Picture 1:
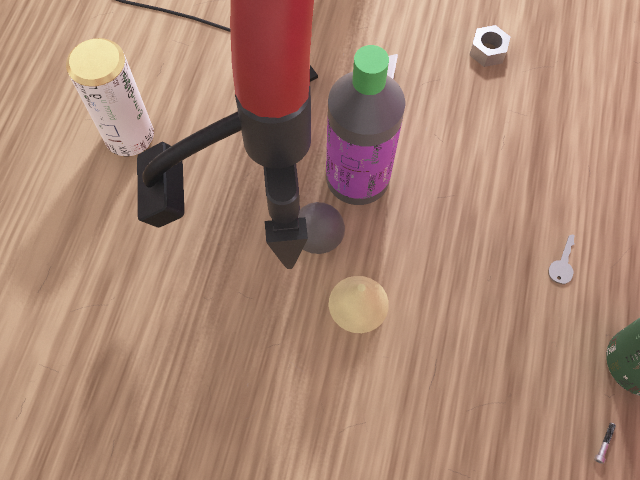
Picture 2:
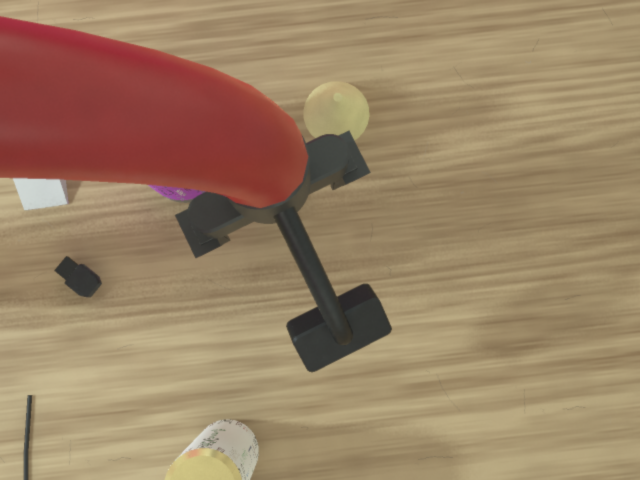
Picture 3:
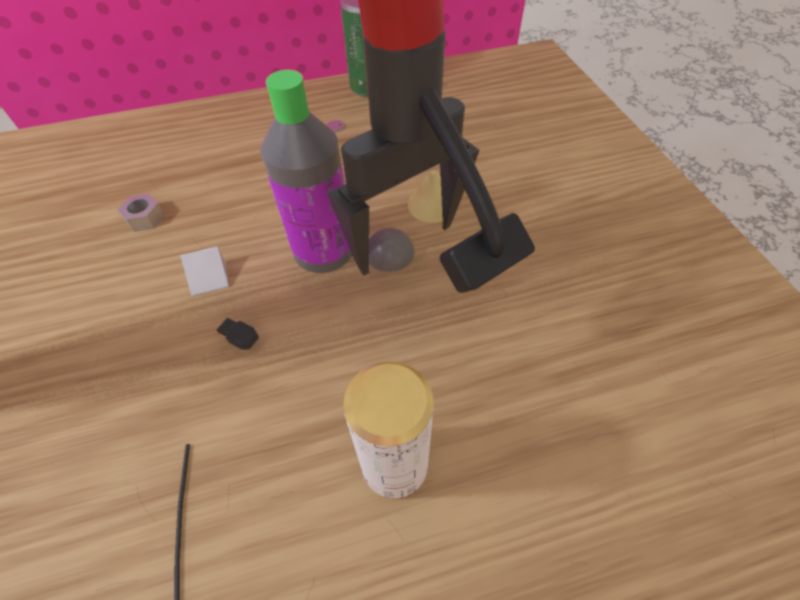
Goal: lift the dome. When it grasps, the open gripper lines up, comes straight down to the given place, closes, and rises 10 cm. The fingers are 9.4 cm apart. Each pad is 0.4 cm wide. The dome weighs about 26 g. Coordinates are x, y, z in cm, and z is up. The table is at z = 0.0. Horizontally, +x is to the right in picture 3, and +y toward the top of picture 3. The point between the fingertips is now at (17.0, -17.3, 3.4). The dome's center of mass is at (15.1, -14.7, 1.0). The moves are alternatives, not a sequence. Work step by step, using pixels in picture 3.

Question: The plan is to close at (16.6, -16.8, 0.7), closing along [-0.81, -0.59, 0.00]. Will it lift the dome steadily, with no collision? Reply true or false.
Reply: Open fingertips: (366, 283) and (438, 243)
Their height above the table: 0.7 cm
Way in: clear.
The fingers overlap it by 0.6 cm from their tips.
They only catch its edge, so the first finger pushes it aside.
Answer: false

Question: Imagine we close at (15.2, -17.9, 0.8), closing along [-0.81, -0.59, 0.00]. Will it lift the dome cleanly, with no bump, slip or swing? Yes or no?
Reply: Open fingertips: (353, 292) and (426, 250)
Their height above the table: 0.8 cm
Way in: clear.
The fingers overlap it by 0.2 cm from their tips.
They only catch its edge, so the first finger pushes it aside.
Answer: No

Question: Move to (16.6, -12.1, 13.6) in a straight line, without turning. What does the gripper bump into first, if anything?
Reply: Path of the gripper's tip: (407, 250) to (401, 130)
Height above the table: 3.4 cm to 13.6 cm
Nothing is in the way.
Answer: Nothing

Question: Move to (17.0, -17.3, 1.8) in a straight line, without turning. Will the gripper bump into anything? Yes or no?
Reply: Path of the gripper's tip: (407, 250) to (407, 260)
Height above the table: 3.4 cm to 1.8 cm
Nothing is in the way.
Answer: No

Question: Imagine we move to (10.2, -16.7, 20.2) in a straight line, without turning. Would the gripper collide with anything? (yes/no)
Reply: Path of the gripper's tip: (407, 250) to (311, 89)
Height above the table: 3.4 cm to 20.2 cm
Nothing is in the way.
Answer: no
